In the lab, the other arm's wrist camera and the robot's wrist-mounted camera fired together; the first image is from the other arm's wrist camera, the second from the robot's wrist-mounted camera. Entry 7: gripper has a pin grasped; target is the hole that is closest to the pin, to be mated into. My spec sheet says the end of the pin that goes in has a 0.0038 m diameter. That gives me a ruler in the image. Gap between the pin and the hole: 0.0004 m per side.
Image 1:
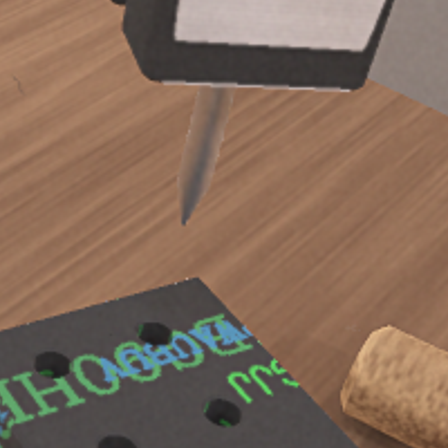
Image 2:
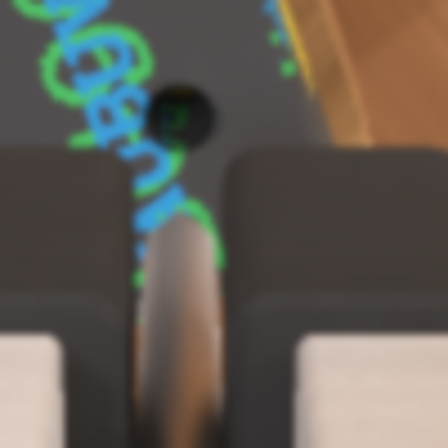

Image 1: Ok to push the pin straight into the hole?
Yes. It's lined up and straight, so slide it straight in.
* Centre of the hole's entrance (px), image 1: [155, 332]
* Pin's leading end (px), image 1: [183, 223]
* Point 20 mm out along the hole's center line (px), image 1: [188, 200]
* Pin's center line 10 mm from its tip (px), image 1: [201, 149]
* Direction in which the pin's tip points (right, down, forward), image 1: [-0.17, 0.70, 0.70]
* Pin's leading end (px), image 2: [180, 214]
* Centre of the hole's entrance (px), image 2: [179, 120]
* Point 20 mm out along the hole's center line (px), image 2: [179, 235]
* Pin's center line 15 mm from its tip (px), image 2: [179, 323]
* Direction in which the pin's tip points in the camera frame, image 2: [0.00, -0.17, 0.98]
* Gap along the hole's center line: 16.8 mm
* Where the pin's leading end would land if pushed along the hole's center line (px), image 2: [179, 121]
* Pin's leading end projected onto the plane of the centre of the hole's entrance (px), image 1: [155, 331]

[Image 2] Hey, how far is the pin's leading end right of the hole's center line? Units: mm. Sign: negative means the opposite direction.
0.0
